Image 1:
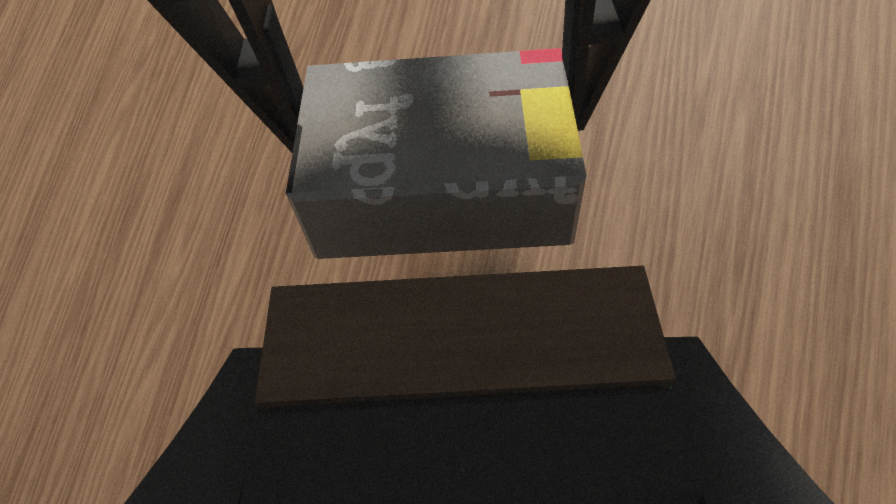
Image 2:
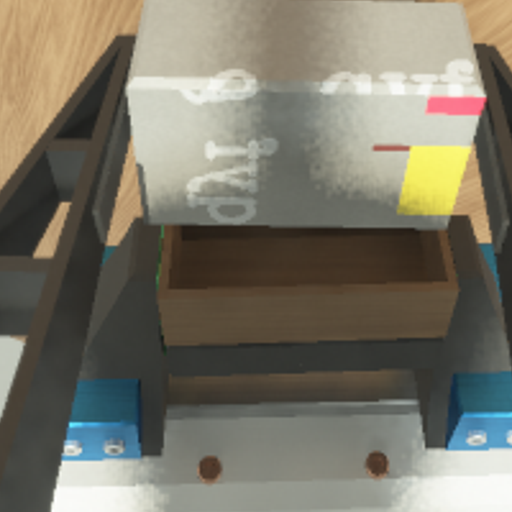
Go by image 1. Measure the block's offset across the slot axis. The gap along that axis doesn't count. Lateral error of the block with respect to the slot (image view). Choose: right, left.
Left
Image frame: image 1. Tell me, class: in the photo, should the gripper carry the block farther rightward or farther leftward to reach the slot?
It should carry it farther rightward.
